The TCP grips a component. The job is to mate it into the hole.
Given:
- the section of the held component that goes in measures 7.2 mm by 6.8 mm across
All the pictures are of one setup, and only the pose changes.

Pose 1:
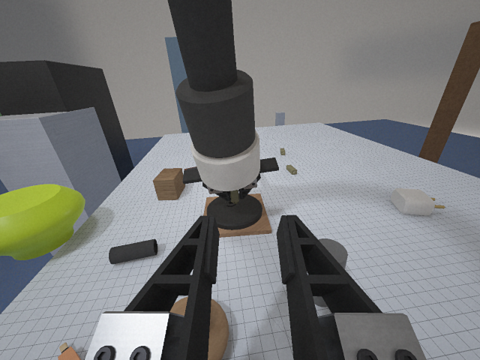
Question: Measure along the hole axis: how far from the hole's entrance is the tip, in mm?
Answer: 0.3 mm

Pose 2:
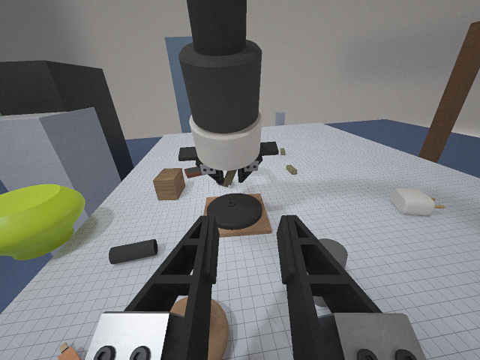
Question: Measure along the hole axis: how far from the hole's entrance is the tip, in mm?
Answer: 27.4 mm

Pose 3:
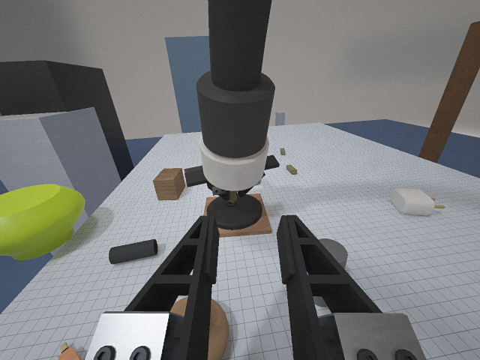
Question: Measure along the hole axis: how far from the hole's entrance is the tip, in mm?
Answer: 1.9 mm

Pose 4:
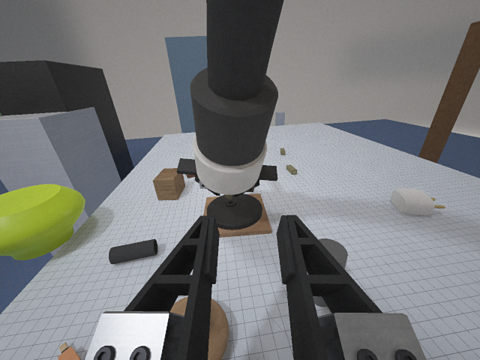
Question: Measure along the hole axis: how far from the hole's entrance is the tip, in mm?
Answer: 9.6 mm

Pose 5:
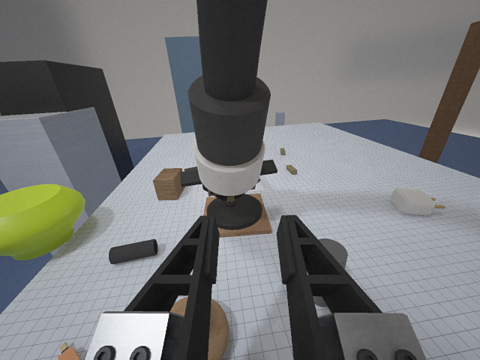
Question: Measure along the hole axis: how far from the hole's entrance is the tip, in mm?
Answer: 1.5 mm

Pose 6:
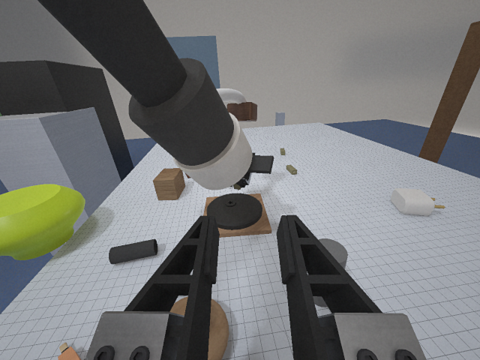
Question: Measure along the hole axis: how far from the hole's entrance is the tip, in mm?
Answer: 21.7 mm
